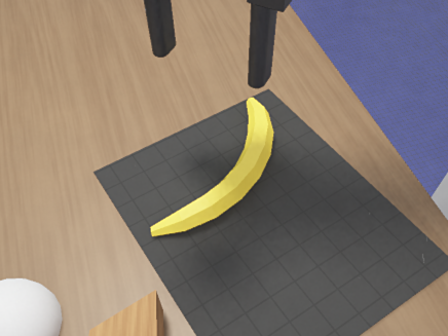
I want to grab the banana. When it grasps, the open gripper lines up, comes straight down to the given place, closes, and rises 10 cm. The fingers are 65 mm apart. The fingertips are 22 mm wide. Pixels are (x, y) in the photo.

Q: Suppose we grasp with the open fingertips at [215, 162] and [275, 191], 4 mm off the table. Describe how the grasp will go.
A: It's held firmly, and lifts cleanly.
